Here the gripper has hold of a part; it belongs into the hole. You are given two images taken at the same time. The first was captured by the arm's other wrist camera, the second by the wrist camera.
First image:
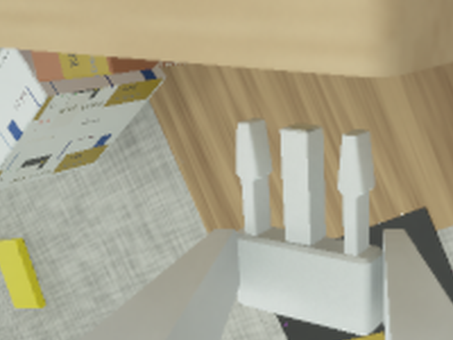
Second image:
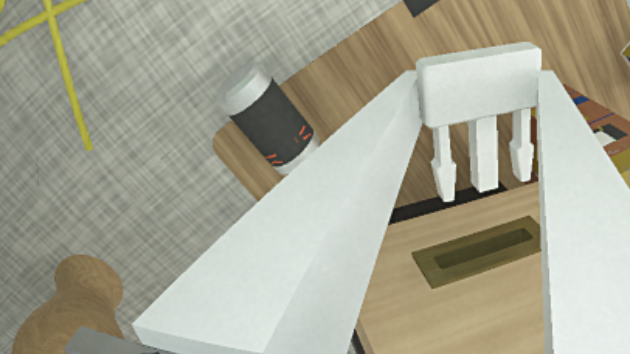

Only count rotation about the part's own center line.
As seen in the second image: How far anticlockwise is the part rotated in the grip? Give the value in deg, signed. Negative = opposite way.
27
